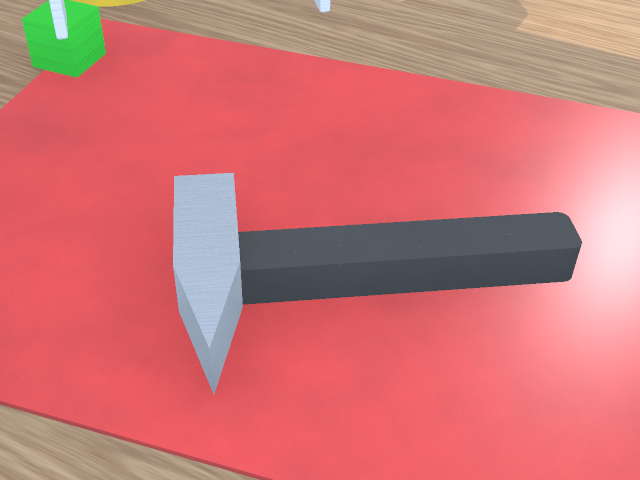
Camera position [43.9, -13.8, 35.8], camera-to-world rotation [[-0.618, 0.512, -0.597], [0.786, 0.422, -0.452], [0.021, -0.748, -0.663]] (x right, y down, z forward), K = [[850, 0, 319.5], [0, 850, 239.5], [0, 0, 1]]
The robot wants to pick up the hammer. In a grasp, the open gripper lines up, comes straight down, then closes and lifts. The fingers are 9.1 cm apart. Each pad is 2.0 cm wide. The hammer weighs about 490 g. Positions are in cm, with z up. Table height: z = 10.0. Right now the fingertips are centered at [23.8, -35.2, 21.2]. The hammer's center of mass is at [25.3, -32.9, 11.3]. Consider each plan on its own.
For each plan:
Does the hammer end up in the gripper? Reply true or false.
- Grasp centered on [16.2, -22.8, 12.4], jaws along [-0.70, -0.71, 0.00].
false
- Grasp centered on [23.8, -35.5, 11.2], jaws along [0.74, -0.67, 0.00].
true
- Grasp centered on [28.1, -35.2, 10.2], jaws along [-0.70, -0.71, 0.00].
false
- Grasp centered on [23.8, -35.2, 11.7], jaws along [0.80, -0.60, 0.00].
true
